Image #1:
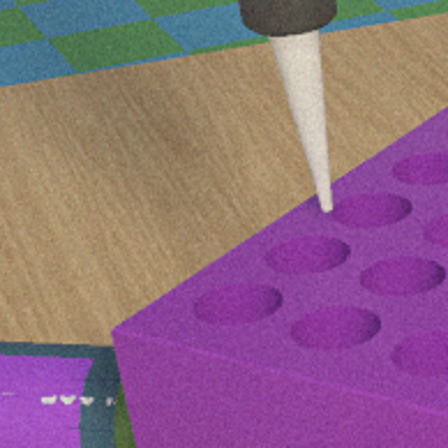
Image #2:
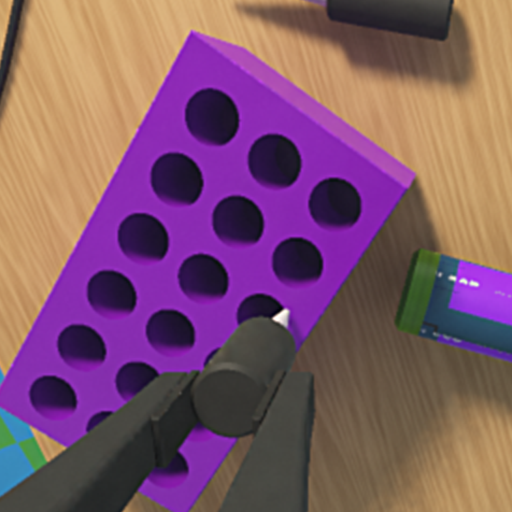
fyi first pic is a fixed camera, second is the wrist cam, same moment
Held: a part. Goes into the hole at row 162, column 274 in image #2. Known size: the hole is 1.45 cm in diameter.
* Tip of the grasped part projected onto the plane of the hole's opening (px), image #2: [287, 310]
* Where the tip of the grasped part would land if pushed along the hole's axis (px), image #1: [328, 218]
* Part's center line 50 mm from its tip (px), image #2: [251, 367]
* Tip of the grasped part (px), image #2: [286, 312]
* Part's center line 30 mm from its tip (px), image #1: [296, 48]
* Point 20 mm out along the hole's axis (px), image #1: [319, 215]
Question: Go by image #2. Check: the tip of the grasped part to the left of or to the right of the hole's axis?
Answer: Right
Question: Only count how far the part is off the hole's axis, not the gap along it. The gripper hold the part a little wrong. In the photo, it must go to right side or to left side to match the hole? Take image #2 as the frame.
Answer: Left side
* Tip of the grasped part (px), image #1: [327, 208]
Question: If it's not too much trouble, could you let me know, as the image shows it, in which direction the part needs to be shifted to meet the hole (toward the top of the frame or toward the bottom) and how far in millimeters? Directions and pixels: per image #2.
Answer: Toward the top of the frame, 40.4 mm
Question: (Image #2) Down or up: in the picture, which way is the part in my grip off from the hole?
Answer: down
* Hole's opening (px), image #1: [335, 327]
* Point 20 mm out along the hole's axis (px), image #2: [257, 166]
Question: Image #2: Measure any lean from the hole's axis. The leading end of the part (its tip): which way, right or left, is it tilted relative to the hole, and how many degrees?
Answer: Left, 2.4°
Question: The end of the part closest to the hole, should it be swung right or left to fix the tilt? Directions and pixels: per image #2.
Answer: It should be swung right.
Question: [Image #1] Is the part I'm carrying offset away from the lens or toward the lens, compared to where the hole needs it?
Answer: It's offset away from the lens.
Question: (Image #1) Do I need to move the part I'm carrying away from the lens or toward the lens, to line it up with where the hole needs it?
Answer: I need to move it toward the lens.
